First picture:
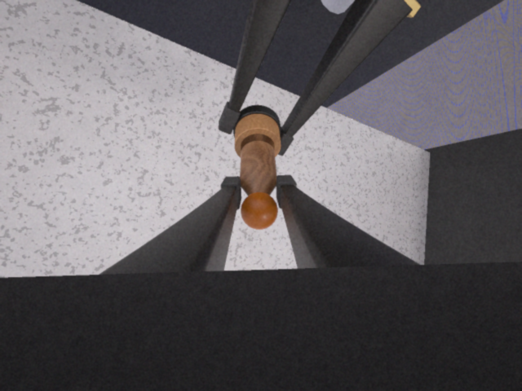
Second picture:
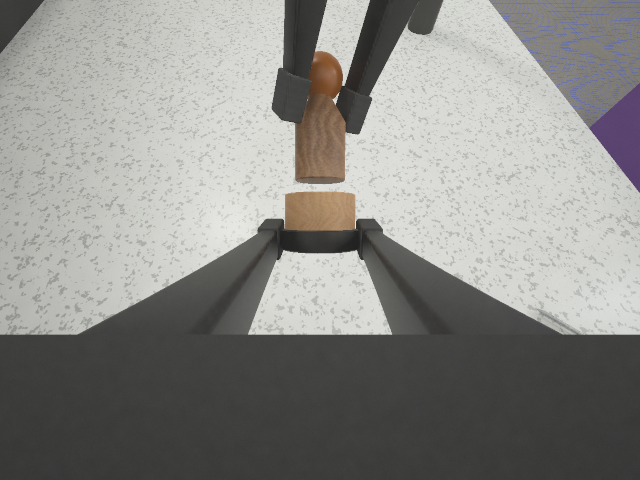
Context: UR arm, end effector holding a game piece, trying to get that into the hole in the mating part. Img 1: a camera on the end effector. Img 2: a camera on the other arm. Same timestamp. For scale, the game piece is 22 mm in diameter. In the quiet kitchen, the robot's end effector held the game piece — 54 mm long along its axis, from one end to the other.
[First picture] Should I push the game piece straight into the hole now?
Yes. It's lined up and straight, so guide it straight in.
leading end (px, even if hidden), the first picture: [257, 153]
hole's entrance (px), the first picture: [257, 147]
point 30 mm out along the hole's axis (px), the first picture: [258, 182]
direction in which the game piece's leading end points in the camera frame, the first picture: [-0.03, -0.79, 0.61]
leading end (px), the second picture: [320, 181]
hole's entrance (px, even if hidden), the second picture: [320, 194]
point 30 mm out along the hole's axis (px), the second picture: [320, 125]
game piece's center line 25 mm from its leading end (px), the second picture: [320, 123]
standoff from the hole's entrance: 5.9 mm
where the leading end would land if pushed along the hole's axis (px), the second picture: [320, 194]
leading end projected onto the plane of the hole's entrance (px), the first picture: [257, 147]
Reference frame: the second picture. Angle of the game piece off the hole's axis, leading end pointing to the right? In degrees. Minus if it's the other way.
0
